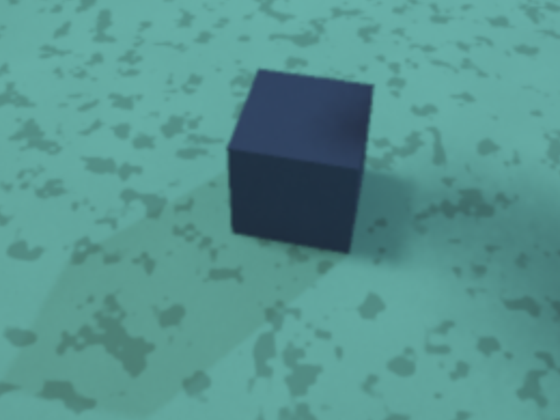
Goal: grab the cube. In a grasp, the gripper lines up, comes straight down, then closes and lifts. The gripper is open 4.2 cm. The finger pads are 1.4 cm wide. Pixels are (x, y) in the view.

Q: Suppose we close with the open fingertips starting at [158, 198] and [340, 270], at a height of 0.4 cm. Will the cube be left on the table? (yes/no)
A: yes
